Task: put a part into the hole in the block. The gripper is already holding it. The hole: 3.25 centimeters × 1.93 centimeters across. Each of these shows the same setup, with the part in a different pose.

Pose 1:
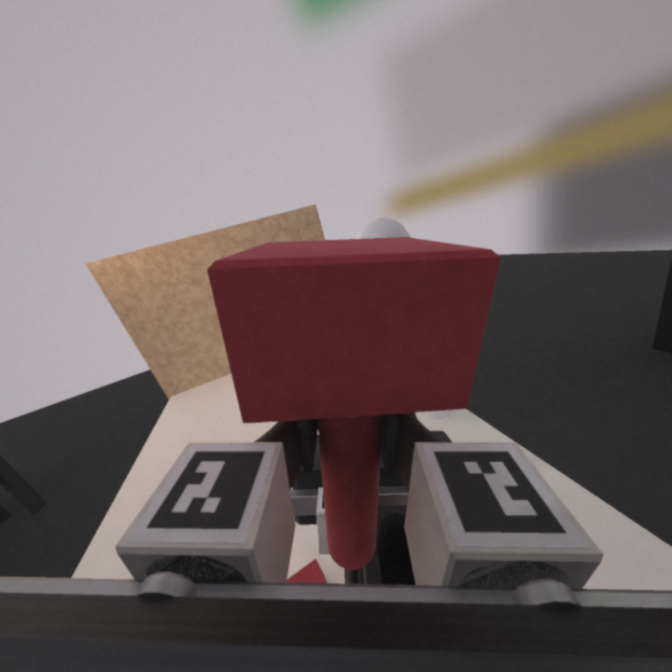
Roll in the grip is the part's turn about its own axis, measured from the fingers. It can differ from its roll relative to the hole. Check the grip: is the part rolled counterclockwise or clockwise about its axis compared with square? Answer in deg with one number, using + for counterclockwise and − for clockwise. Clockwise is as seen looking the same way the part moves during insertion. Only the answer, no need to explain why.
+5.0
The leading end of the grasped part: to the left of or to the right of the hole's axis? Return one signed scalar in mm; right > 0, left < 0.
-20.9
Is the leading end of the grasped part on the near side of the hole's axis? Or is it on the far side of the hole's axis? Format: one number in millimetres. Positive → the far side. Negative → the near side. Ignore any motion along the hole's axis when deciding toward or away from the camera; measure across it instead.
+3.0
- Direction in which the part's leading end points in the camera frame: [0.03, 0.91, 0.40]

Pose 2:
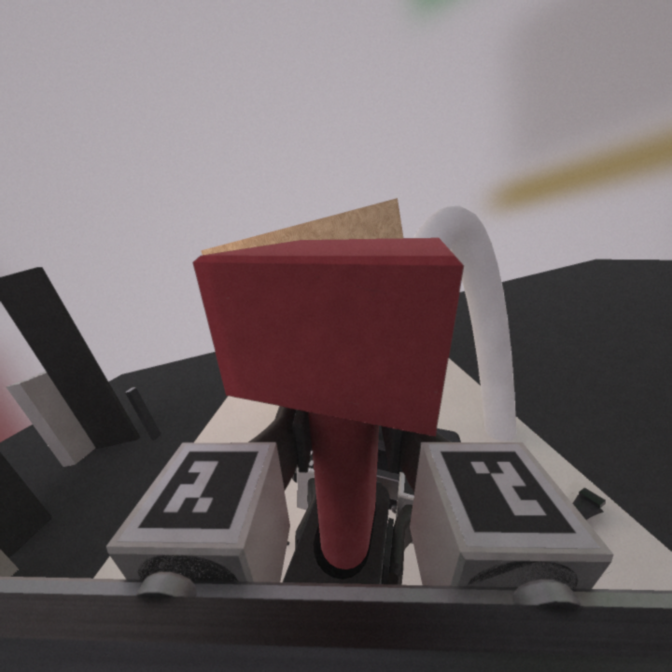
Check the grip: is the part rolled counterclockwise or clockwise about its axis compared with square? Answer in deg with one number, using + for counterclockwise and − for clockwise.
-15.9
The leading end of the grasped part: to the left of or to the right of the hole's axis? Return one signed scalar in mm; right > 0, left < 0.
+1.1
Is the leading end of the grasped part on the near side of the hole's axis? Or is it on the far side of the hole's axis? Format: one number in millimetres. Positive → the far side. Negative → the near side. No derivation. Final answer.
+0.3
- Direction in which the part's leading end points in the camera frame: [0.03, 0.91, 0.40]

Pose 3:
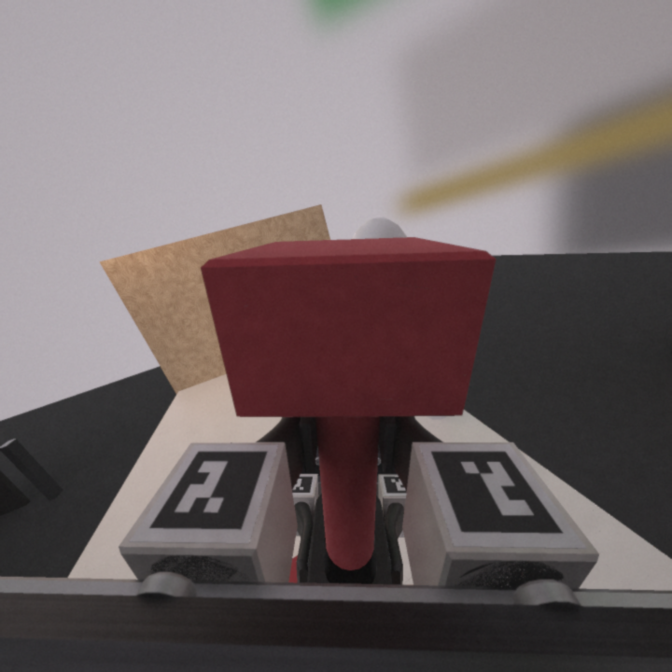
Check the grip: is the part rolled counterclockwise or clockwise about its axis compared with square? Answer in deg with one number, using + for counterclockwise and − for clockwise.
0.0
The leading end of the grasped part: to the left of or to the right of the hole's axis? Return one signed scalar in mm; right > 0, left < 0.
0.0
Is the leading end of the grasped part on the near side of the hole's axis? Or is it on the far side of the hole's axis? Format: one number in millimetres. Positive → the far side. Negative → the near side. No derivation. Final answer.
0.0
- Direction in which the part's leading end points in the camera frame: [0.03, 0.91, 0.40]

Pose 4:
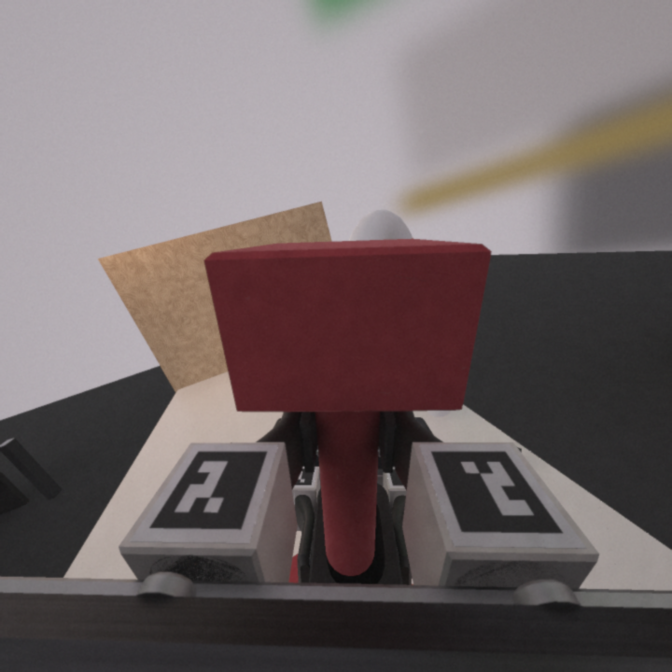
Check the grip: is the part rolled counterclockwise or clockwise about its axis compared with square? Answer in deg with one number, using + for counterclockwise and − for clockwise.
0.0
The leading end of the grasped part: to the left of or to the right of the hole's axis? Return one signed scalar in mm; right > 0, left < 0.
-1.9
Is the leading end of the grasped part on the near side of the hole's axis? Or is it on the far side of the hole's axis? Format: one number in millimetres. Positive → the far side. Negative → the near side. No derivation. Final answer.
+1.5
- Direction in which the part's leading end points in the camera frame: [0.03, 0.93, 0.37]

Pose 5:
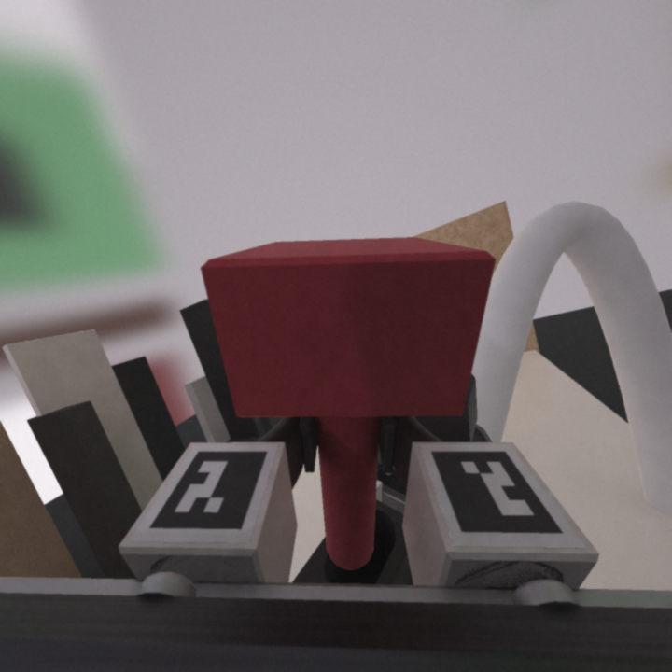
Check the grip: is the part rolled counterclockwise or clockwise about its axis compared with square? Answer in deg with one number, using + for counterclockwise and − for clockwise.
0.0
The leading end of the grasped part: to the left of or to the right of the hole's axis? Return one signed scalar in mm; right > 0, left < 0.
-2.5
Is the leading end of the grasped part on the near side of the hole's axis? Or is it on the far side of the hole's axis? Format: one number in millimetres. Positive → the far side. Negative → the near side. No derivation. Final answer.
+2.8
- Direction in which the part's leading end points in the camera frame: [0.03, 0.91, 0.40]

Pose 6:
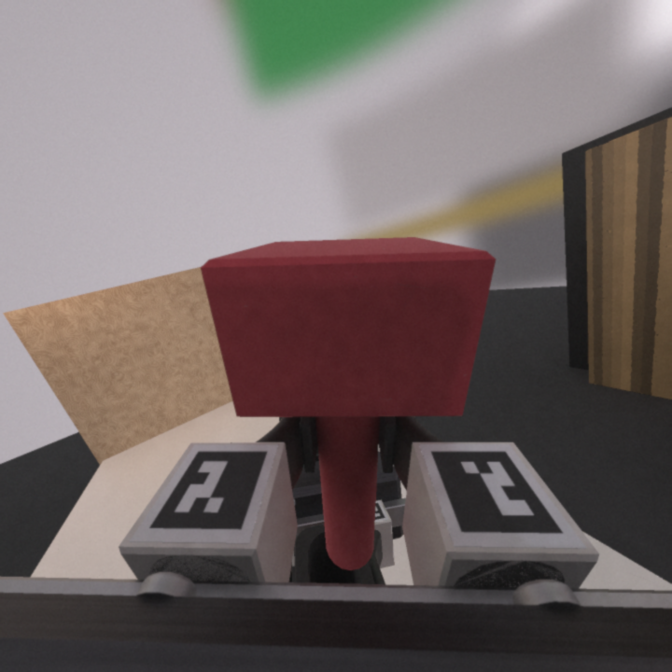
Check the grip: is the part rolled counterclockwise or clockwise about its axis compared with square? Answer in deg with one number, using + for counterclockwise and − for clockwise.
0.0
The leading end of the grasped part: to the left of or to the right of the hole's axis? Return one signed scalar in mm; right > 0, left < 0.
+6.5
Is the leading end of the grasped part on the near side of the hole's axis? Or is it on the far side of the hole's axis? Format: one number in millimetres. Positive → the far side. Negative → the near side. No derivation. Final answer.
+3.0
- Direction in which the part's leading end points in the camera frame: [0.03, 0.91, 0.40]

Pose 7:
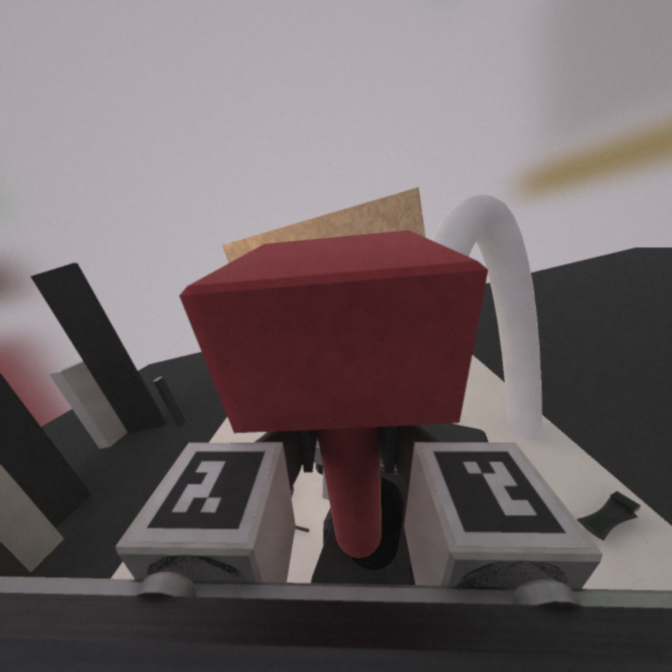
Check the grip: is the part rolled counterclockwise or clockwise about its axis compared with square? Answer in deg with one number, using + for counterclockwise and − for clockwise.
+0.1
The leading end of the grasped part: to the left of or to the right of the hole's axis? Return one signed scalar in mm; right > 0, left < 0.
-6.6
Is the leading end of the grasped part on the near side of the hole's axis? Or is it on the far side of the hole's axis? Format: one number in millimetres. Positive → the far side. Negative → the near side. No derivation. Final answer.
+1.1
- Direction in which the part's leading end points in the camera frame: [0.09, 0.88, 0.47]

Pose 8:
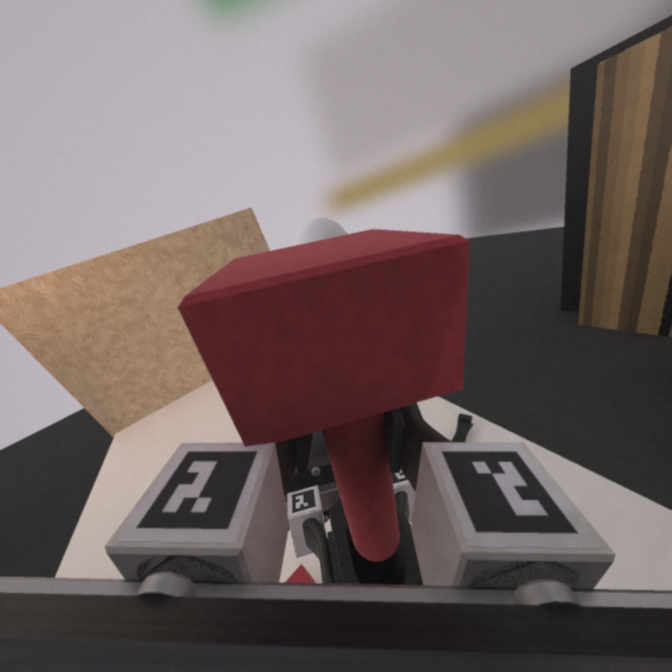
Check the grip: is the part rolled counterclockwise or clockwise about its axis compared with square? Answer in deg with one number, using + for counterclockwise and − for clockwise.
+12.9
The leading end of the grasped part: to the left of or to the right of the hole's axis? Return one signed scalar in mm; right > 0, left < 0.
-0.8
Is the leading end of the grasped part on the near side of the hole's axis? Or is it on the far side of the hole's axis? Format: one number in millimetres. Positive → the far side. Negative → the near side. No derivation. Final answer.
+2.2
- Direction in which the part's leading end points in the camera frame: [0.18, 0.88, 0.43]
